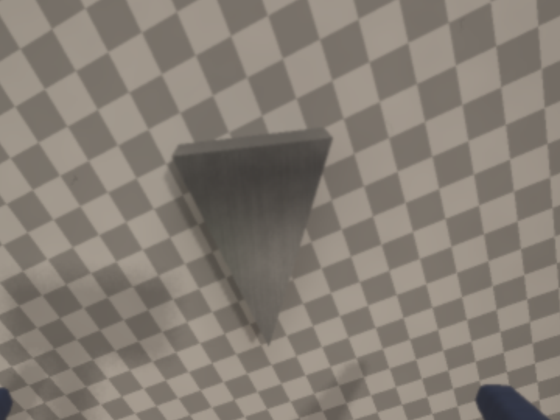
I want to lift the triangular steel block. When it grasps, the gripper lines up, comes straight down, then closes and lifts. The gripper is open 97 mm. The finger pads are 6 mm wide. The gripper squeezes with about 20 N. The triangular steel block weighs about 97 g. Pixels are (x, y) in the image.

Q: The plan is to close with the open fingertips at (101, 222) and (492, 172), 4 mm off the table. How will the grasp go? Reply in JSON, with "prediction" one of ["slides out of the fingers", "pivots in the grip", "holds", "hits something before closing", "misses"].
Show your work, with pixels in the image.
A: Way in: clear.
The fingers overlap it by 9 mm from their tips.
Width at the pads: 27 mm
Once gripped, the pads press on it about 20° from head-on.
Weight: about 97 g
Center of mass: (257, 216), 3 mm horizontally from the middle of where it's gripped
The pads can hold that.
Answer: {"prediction": "holds"}
